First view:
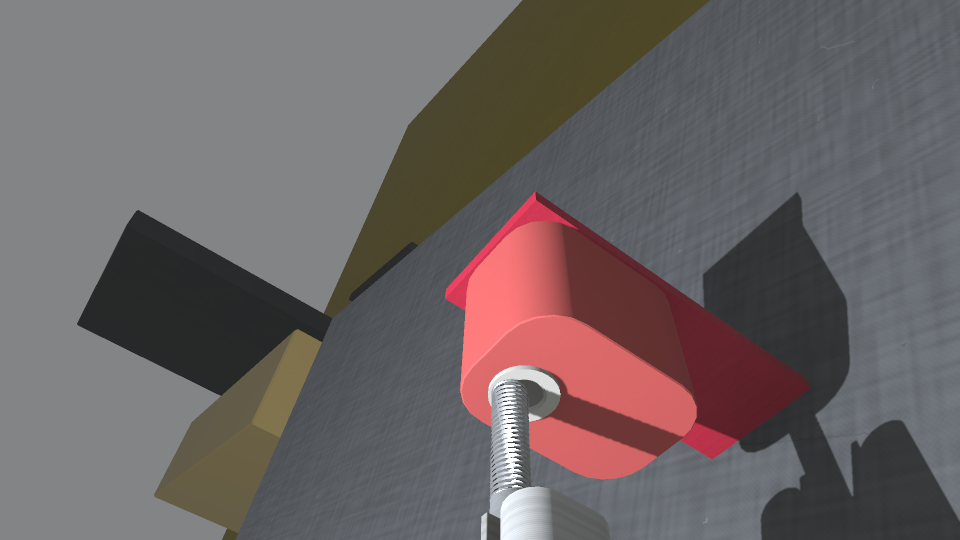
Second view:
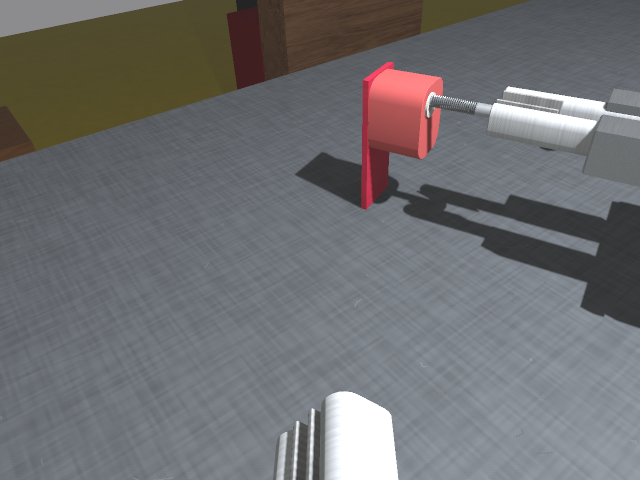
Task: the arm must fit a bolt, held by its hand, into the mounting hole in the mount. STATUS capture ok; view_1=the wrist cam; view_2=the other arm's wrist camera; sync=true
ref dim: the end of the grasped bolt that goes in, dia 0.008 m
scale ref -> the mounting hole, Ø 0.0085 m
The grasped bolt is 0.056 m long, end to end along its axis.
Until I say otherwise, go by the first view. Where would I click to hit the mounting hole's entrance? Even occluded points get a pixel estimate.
(524, 396)
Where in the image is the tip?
(509, 391)
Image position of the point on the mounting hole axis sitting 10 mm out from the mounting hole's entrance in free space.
(525, 430)
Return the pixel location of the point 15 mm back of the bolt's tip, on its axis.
(510, 444)
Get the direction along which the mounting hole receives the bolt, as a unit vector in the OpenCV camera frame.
[0.02, -0.57, 0.82]
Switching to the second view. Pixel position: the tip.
(431, 100)
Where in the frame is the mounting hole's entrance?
(431, 105)
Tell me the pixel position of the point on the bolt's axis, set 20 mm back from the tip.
(462, 106)
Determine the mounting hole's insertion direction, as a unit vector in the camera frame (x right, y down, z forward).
[-0.85, -0.29, 0.43]
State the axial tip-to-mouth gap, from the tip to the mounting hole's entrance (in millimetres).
0.2
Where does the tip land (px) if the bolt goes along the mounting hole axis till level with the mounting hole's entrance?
(431, 100)
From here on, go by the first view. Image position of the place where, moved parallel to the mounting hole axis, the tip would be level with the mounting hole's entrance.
(509, 391)
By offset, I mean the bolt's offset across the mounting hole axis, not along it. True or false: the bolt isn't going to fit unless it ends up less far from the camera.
False
